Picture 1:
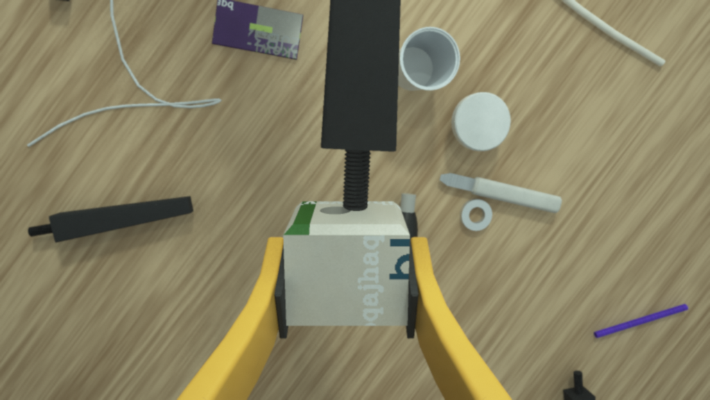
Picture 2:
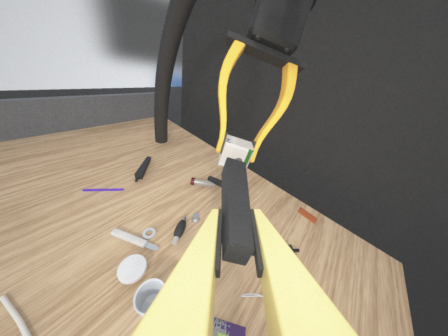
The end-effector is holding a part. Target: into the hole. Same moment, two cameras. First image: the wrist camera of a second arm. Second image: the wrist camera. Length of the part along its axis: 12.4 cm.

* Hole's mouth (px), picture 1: [335, 210]
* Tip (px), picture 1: [355, 206]
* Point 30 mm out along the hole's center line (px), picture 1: [334, 111]
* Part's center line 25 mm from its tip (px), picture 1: [359, 127]
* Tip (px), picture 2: [233, 161]
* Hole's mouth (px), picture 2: [238, 161]
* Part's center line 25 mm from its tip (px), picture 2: [233, 170]
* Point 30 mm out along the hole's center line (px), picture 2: [239, 175]
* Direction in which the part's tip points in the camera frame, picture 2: [0.01, -0.39, 0.92]
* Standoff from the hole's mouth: 0.6 mm
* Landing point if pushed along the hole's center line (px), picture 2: [233, 161]
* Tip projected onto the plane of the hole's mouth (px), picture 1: [355, 208]
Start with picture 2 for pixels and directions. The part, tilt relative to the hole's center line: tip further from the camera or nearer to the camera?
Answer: Further
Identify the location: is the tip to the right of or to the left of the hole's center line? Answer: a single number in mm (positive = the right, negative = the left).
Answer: -6.3
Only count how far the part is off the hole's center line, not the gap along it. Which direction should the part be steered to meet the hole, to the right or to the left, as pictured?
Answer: It should be steered to the right.
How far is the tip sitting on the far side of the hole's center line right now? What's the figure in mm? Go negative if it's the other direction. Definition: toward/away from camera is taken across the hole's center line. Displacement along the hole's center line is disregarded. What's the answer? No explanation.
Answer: -0.6
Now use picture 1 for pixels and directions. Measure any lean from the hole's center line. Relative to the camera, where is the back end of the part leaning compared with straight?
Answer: Toward the camera
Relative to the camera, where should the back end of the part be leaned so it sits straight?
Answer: Away from the camera
